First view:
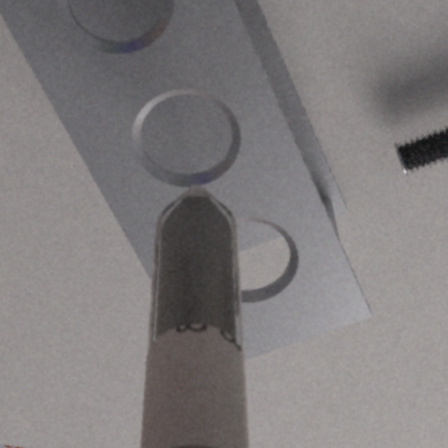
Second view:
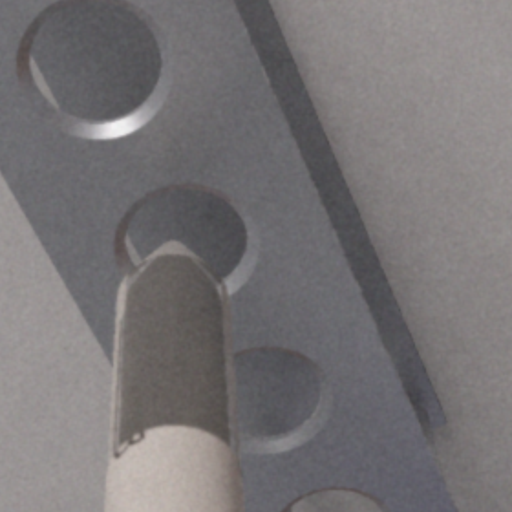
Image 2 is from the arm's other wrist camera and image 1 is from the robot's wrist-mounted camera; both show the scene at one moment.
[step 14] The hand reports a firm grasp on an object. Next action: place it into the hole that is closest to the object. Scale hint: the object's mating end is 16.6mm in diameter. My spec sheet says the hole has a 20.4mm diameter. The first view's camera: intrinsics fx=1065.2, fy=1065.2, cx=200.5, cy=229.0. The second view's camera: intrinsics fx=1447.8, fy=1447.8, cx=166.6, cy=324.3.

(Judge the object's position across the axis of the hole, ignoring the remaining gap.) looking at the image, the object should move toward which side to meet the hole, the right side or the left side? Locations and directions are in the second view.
the right side
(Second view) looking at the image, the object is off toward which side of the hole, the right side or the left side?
the left side
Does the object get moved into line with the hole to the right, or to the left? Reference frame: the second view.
right
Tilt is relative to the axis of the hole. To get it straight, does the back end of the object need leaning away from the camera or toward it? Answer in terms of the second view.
Away from the camera
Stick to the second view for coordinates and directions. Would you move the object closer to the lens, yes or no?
No
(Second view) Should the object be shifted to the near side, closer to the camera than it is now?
No
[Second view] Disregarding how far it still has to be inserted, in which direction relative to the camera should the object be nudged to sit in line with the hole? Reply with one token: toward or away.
away
